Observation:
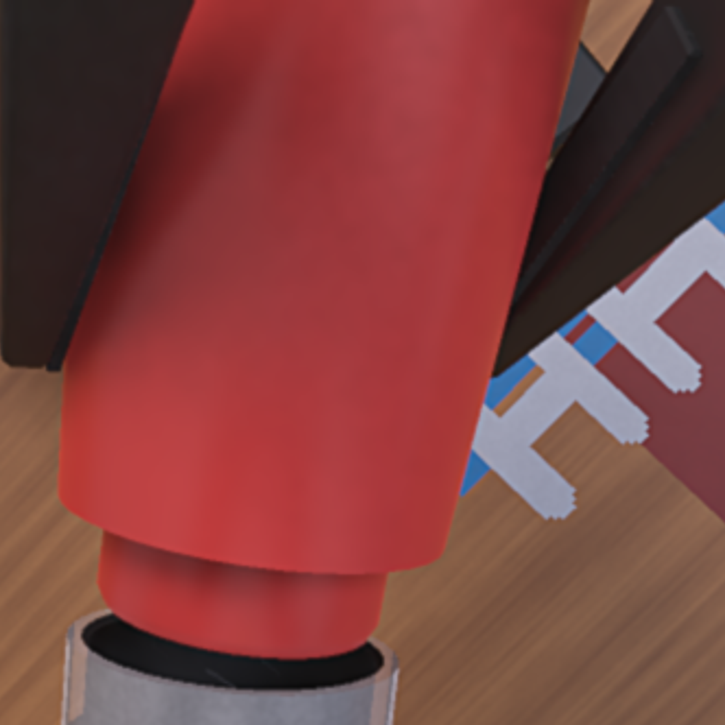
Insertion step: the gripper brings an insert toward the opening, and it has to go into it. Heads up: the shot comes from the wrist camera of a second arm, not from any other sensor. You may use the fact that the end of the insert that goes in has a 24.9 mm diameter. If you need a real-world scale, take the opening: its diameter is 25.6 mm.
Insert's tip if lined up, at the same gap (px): [235, 609]

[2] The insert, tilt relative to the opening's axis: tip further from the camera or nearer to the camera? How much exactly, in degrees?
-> Further, 3°

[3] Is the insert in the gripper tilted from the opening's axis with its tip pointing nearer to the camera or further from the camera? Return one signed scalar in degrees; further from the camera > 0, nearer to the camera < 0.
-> 3

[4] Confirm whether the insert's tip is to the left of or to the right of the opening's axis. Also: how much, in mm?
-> 0.0 mm
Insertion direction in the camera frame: [-0.07, 0.97, 0.23]
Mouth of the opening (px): [232, 643]
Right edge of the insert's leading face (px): [369, 629]
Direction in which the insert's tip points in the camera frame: [-0.13, 0.95, 0.29]
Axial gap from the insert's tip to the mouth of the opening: 3.2 mm
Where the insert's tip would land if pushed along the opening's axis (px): [232, 643]
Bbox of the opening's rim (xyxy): [88, 606, 377, 688]

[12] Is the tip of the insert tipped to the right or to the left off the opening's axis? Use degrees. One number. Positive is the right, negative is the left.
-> -4
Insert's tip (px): [235, 609]

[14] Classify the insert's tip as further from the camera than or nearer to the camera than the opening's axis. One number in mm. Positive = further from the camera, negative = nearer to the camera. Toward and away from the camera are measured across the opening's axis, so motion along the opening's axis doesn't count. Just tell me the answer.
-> -0.1
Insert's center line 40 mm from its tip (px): [308, 133]
